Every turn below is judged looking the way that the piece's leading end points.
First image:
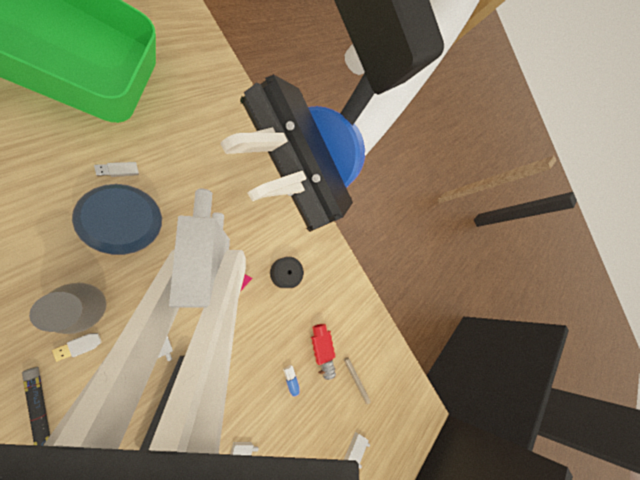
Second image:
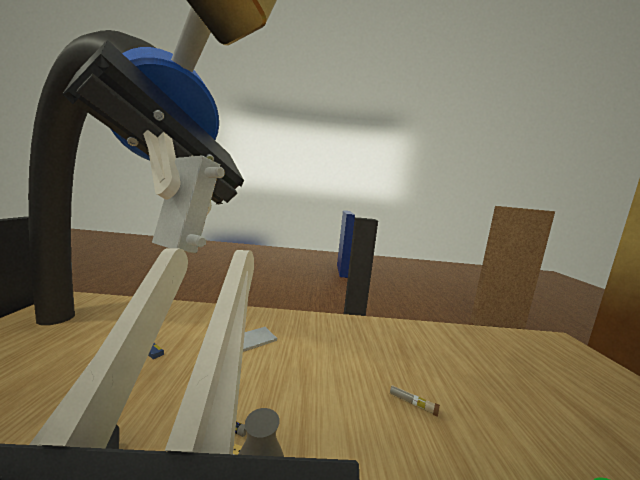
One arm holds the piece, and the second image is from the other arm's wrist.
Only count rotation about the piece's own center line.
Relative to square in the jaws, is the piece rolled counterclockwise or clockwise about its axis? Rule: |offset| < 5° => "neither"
Clockwise
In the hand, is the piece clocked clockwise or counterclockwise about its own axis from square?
Clockwise
